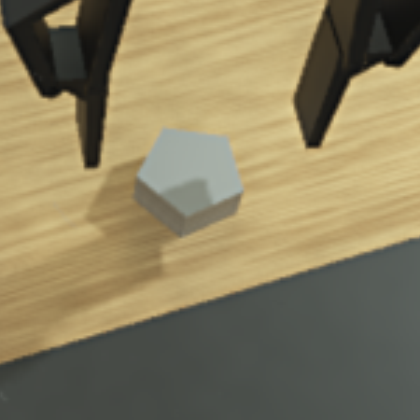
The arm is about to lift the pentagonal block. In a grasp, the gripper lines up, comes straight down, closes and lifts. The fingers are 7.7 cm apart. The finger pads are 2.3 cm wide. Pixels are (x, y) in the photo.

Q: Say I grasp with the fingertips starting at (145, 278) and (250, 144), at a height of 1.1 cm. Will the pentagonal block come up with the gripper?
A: Yes
